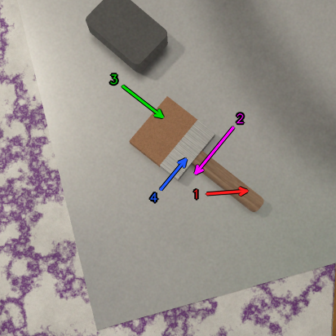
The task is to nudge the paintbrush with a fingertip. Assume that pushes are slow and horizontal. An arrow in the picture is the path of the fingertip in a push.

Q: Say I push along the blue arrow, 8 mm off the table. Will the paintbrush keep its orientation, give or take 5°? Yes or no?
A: Yes
